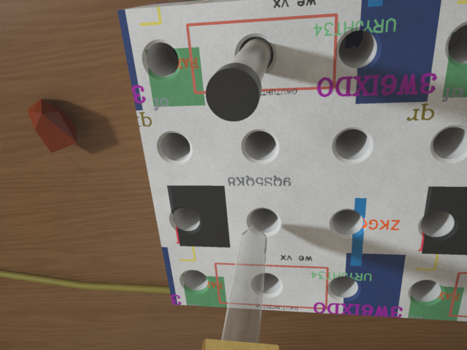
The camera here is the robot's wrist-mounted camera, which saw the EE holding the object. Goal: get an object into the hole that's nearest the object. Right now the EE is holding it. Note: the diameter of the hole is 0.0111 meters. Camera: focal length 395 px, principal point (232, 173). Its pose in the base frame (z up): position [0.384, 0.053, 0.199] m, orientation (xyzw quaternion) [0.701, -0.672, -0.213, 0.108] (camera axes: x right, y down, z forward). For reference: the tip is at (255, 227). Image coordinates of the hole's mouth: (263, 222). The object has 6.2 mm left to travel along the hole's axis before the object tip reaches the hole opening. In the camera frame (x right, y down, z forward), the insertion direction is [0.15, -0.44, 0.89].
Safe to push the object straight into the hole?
No. Shift the object 2.8 mm to the right and 1.4 mm away from the viewer. Then push it straight in.
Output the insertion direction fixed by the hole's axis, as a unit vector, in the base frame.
[0.00, 0.00, -1.00]
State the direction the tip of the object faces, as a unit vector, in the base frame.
[-0.02, 0.03, -1.00]
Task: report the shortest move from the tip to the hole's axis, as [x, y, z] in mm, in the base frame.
[-1.7, -2.6, 0.0]
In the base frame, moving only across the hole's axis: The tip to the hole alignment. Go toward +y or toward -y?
-y
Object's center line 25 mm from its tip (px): (249, 271)
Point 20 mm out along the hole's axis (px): (258, 254)
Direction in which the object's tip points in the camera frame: [0.12, -0.42, 0.90]
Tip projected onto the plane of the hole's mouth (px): (257, 218)
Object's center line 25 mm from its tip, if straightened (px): (247, 272)
